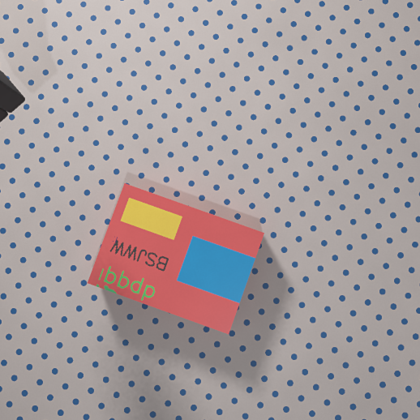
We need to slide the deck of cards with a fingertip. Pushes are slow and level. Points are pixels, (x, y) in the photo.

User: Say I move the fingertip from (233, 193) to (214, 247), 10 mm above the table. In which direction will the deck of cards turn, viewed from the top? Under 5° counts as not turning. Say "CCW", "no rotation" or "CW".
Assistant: CW

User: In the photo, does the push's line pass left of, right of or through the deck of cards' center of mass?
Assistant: Right of it

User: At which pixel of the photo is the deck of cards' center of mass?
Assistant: (178, 257)

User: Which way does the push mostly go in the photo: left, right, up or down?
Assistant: down
